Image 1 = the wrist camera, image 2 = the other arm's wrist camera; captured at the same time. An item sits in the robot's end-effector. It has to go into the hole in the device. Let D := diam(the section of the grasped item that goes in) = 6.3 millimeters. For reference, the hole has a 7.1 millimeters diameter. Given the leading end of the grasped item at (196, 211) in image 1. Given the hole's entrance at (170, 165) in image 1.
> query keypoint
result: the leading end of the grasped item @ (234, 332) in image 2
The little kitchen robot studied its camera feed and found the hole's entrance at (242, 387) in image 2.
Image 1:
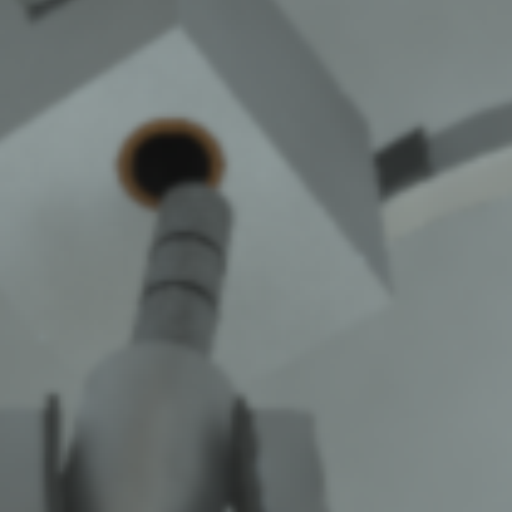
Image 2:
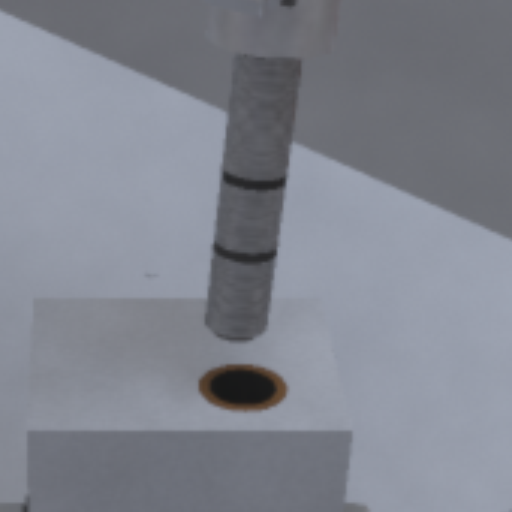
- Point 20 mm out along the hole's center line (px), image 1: (172, 286)
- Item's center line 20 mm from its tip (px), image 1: (173, 338)
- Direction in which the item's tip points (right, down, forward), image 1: [0.17, -0.52, 0.83]
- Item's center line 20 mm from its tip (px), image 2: (257, 144)
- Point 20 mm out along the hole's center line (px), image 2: (253, 215)
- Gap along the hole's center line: 8 mm
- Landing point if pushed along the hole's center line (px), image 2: (230, 395)
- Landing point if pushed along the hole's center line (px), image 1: (195, 167)
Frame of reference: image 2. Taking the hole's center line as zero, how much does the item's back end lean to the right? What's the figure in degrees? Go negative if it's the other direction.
3
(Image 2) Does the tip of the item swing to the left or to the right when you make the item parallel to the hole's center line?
Right
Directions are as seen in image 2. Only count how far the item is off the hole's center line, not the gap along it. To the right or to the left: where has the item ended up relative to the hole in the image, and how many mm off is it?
To the left, 1 mm
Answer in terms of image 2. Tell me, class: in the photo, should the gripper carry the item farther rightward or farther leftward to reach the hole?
It should carry it farther rightward.
